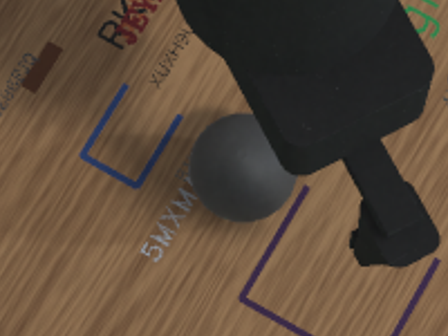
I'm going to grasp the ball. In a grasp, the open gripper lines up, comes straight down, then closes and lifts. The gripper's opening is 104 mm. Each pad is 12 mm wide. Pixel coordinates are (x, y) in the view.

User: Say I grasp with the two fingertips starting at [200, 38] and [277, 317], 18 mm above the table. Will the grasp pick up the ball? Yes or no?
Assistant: Yes
